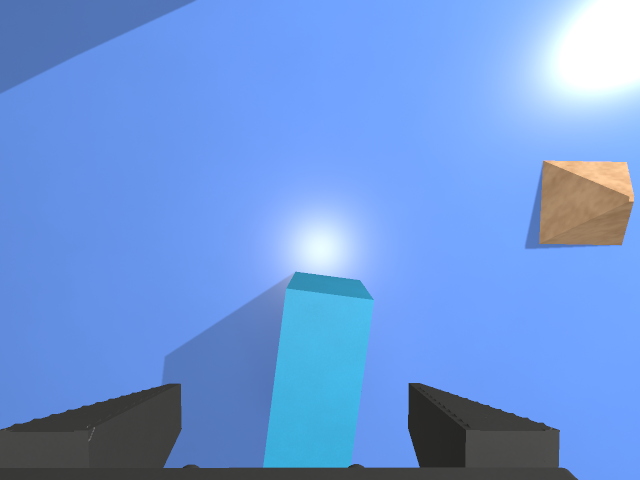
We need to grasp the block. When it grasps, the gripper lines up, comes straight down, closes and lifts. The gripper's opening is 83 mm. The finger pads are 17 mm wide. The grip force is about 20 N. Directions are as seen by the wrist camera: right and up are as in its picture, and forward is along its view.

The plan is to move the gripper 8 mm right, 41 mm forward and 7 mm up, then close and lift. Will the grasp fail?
Yes.

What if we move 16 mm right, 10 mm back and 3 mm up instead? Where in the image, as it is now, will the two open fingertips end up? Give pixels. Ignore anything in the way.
(216, 412) and (465, 411)

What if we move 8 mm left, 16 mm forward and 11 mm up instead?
(179, 360) and (379, 360)

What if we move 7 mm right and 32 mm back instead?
(159, 465) and (466, 464)

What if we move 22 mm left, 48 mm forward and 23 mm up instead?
(177, 315) and (341, 314)

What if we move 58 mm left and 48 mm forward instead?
(107, 359) and (270, 358)

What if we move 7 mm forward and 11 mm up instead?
(188, 369) and (403, 368)

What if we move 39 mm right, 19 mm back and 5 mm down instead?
(283, 452) and (551, 452)
